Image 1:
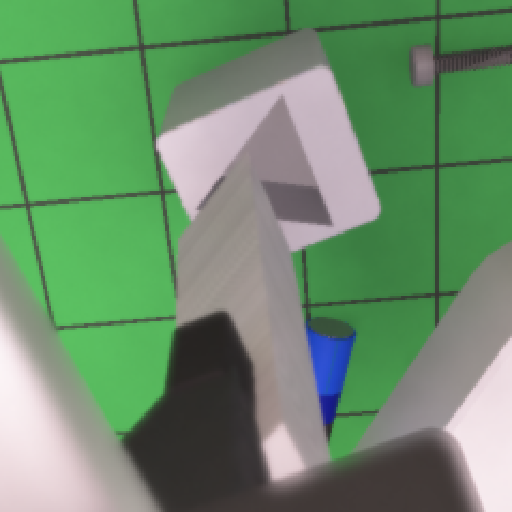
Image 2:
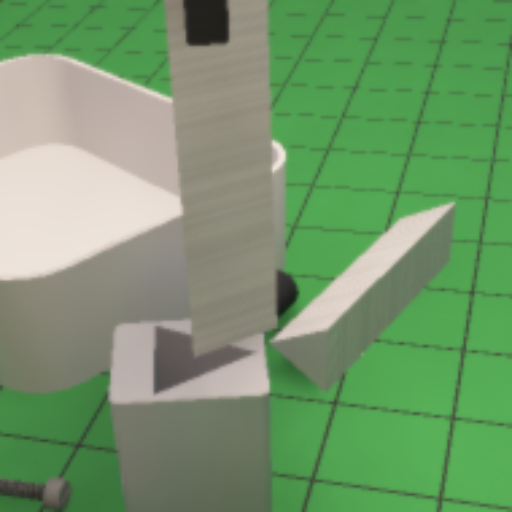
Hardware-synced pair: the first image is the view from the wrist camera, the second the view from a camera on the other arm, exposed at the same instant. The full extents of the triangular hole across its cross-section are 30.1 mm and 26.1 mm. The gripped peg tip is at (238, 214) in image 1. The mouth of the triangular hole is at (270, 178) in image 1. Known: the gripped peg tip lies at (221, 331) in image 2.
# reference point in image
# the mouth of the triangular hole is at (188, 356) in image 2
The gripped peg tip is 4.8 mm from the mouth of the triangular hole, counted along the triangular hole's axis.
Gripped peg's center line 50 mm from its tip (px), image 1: (250, 338)
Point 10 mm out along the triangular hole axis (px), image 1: (271, 192)
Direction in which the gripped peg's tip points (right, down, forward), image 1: [-0.05, -0.59, 0.81]
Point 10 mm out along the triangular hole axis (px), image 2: (185, 323)
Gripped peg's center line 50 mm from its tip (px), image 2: (208, 133)
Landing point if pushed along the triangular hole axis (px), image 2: (222, 347)
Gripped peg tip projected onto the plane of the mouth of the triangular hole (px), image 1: (238, 207)
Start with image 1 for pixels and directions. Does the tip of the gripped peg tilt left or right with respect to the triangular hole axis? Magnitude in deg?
Left, 2.6 deg
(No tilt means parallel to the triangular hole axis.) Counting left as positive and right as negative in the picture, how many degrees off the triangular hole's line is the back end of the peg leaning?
-2.6°
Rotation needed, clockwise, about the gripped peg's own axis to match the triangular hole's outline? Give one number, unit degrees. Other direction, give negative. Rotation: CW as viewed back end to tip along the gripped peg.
0.1
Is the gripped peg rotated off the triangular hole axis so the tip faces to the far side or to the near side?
Near side
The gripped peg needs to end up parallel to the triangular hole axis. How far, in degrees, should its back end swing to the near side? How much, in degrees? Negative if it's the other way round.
5.8
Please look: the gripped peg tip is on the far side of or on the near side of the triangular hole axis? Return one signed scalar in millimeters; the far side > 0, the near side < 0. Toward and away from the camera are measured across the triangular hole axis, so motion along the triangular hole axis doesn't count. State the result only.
6.2
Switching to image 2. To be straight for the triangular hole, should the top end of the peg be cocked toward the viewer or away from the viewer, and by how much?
Toward the viewer, 6.4°
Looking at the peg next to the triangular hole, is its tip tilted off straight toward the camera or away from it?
Its tip is tilted off toward the camera.
